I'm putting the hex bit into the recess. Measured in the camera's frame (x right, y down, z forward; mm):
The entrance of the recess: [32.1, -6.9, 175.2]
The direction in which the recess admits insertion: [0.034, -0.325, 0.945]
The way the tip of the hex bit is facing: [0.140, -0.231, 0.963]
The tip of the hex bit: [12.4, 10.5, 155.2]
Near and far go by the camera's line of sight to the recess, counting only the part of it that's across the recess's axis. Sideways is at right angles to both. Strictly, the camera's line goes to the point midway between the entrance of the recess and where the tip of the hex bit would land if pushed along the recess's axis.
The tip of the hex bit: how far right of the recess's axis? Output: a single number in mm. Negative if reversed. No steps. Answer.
-21
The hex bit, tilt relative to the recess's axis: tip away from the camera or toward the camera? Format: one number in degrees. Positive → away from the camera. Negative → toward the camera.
+7
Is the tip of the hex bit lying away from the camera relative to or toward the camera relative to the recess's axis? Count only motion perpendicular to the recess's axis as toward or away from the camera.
Away
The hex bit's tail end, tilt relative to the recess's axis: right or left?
Left
